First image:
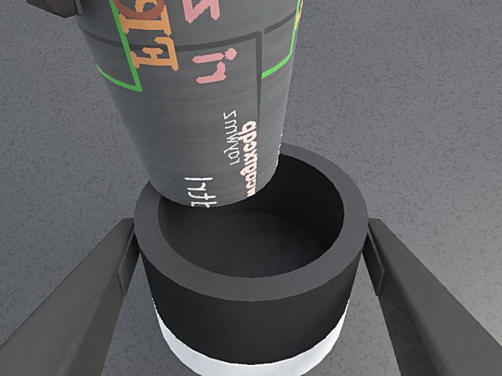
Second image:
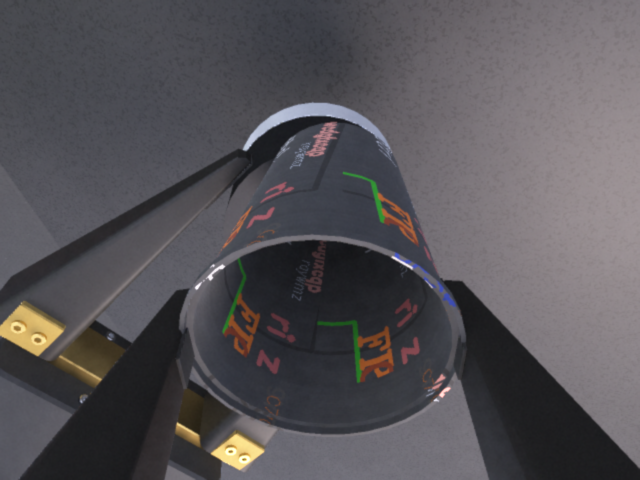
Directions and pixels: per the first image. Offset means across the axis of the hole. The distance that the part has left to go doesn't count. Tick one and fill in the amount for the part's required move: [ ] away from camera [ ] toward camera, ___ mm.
Toward camera, 20 mm
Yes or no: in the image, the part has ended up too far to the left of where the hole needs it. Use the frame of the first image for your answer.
Yes
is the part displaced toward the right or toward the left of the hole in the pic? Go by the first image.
toward the left
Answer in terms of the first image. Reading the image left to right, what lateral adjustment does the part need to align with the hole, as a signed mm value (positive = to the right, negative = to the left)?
+11 mm
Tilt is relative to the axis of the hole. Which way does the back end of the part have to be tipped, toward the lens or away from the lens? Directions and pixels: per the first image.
Away from the lens
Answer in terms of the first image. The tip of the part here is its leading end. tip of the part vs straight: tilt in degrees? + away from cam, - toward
+4.8°
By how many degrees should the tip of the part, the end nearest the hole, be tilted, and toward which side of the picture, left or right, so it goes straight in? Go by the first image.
2.4° to the left
